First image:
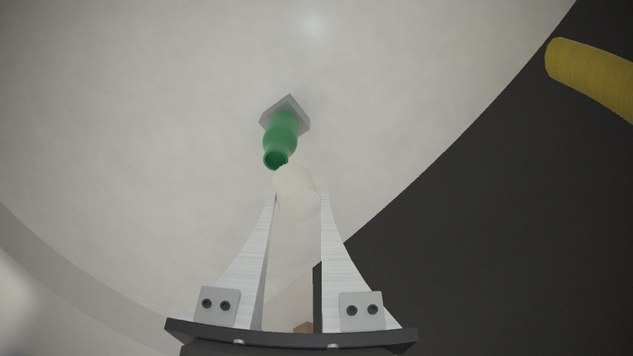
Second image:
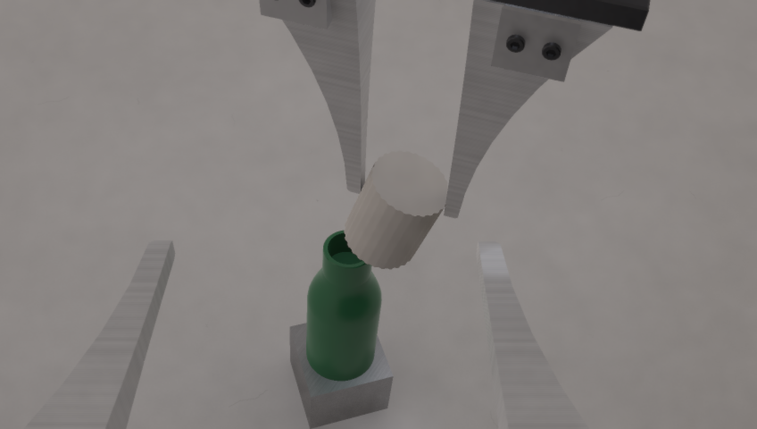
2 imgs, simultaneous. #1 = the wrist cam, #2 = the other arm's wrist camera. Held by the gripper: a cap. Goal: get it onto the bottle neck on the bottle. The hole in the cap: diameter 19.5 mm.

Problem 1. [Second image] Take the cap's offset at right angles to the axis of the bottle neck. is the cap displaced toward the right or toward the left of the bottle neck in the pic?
toward the right

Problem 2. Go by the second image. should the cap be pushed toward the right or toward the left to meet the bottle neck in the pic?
toward the left

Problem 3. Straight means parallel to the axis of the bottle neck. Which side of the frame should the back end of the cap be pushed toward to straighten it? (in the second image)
Left

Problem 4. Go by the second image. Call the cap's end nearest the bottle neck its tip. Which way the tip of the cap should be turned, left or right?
It should be turned to the right.

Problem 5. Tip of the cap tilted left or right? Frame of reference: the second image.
Left

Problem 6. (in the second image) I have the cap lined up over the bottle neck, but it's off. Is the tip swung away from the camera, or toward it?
Away from the camera.

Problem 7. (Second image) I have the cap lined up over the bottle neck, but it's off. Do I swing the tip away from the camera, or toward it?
Toward the camera.

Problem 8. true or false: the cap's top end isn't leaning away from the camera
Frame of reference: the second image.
true

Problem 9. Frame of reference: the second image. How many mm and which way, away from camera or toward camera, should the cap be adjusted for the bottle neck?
7.6 mm away from the camera.

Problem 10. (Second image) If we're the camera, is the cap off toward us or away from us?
toward us

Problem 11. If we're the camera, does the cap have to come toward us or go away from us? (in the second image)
away from us
